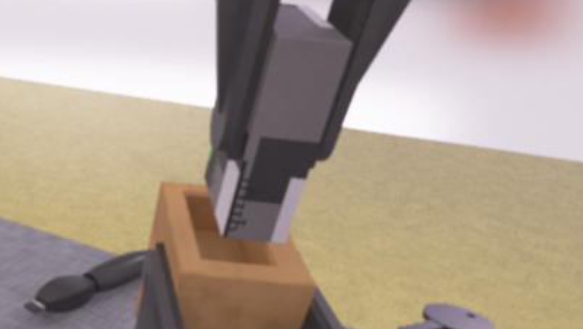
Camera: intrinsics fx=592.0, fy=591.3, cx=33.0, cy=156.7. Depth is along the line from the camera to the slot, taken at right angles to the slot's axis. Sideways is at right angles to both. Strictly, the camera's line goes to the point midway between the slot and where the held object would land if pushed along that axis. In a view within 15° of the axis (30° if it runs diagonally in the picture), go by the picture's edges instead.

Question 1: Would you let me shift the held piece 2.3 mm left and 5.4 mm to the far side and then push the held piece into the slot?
Yes. It's already straight, so go ahead.
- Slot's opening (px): [225, 225]
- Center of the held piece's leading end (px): [240, 208]
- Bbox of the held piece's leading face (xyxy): [203, 177, 284, 245]
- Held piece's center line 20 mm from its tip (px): [263, 127]
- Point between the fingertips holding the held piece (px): [263, 151]
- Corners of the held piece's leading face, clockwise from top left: [203, 177], [257, 183], [284, 245], [221, 238]
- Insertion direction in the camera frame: [-0.06, 0.87, 0.49]
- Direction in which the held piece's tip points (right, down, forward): [-0.06, 0.87, 0.49]
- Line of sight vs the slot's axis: 57 degrees
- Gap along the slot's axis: 8.7 mm
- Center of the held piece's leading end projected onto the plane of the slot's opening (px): [231, 240]
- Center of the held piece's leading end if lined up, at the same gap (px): [233, 194]
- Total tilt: 0 degrees
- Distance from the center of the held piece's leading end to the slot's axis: 5.8 mm
